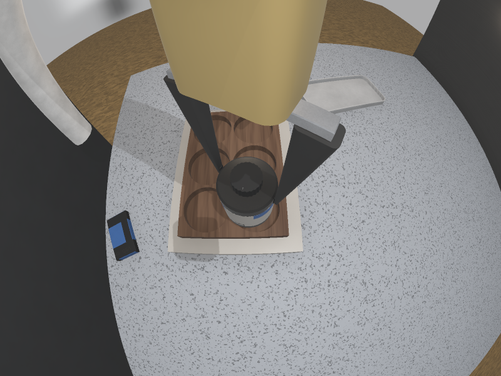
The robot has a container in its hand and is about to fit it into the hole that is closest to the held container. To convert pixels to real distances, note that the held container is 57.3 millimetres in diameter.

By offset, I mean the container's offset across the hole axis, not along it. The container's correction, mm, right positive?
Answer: 8 mm
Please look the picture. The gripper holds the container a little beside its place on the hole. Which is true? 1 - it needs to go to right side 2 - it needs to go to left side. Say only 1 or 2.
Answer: 1
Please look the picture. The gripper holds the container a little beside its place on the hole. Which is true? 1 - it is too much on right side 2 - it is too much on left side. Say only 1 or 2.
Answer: 2
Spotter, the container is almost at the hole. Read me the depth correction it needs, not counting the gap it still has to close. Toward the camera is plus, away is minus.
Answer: +3 mm
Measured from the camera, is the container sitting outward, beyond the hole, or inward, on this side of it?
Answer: Outward
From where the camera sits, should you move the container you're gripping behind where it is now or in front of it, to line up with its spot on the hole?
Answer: In front
